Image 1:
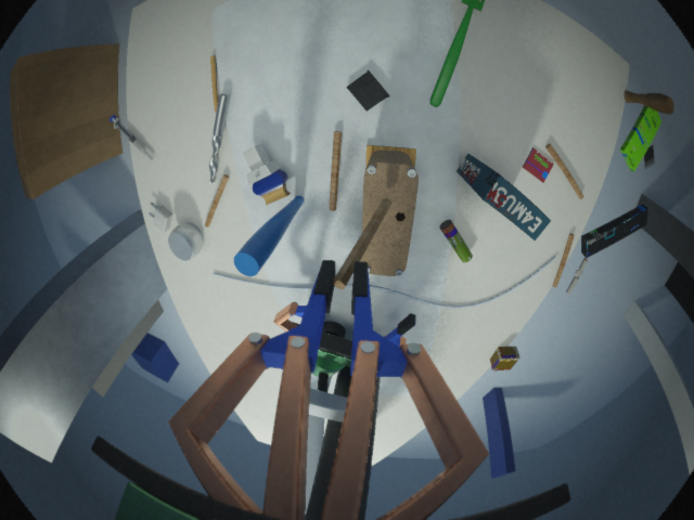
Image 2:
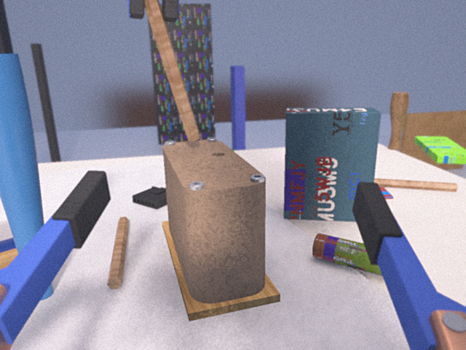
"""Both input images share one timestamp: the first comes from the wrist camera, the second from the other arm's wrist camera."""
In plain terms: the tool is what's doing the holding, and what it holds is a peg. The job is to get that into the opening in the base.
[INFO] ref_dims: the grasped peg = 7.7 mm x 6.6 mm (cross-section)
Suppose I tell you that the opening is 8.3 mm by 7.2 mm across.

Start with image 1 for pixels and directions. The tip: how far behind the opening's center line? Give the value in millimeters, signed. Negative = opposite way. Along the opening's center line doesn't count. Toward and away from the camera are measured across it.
-15

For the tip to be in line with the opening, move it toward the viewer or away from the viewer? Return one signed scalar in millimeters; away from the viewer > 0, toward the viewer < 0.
15

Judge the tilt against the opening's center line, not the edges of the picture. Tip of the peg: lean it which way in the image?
Left

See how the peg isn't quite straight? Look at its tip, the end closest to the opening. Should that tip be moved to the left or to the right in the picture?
Left

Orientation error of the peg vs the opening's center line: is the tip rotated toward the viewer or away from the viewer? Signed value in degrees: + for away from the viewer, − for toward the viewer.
-9

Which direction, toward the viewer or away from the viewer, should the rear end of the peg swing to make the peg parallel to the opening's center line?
toward

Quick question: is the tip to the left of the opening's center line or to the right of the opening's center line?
left
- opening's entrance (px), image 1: (400, 217)
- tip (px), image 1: (387, 202)
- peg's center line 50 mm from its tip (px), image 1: (360, 247)
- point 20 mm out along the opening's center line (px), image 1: (401, 229)
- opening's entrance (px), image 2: (218, 154)
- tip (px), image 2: (194, 138)
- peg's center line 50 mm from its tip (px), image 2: (167, 54)
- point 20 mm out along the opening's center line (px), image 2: (217, 119)
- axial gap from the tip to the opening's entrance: 7 mm
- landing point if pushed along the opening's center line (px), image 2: (194, 150)
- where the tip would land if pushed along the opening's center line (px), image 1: (387, 198)
